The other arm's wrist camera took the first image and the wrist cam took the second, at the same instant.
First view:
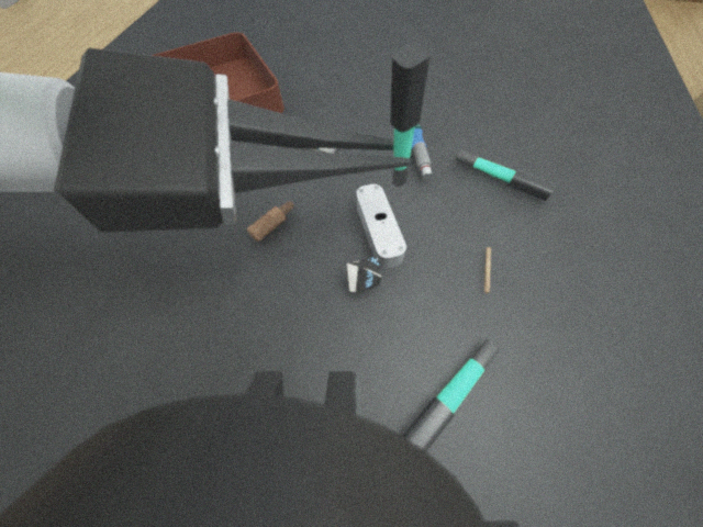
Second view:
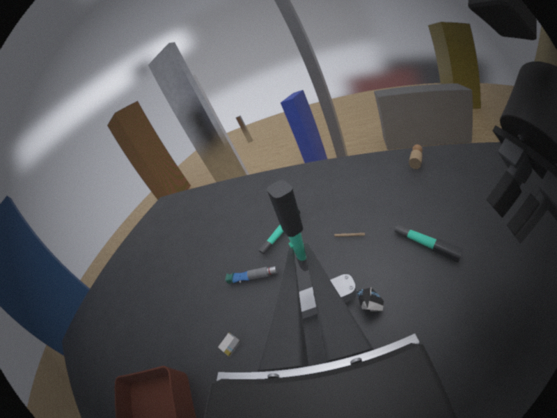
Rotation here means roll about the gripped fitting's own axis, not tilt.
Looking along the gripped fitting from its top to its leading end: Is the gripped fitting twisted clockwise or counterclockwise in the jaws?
Counterclockwise
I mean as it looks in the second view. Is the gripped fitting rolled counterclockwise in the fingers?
Yes
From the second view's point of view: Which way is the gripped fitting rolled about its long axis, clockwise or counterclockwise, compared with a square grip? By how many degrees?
Counterclockwise, 24 degrees
